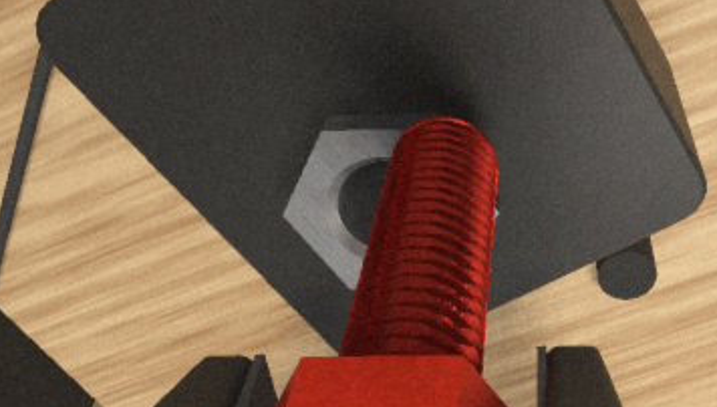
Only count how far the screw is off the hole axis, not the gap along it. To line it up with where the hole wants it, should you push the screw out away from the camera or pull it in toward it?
Push out
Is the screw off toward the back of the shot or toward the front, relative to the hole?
Toward the front
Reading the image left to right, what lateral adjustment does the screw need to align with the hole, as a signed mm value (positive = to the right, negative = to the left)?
-8.2 mm
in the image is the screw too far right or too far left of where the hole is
too far right
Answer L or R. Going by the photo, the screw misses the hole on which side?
R
